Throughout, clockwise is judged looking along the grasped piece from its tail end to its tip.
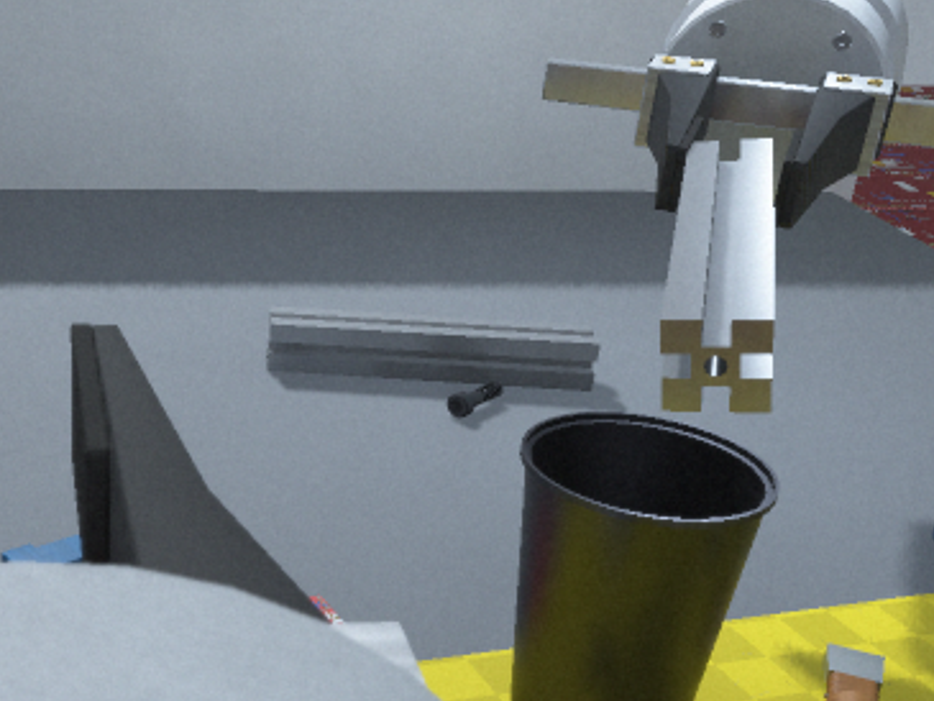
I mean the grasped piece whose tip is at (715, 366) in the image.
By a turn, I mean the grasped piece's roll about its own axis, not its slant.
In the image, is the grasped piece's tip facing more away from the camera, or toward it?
Toward
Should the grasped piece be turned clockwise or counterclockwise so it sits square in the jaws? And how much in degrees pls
10 degrees counterclockwise
